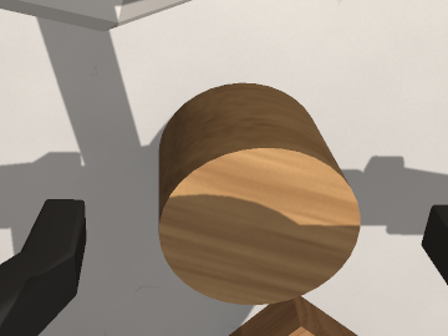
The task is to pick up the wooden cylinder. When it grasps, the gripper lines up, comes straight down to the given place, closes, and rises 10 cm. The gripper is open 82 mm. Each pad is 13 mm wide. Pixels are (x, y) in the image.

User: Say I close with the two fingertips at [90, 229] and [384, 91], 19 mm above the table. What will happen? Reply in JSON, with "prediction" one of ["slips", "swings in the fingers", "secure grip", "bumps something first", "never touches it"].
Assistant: {"prediction": "secure grip"}
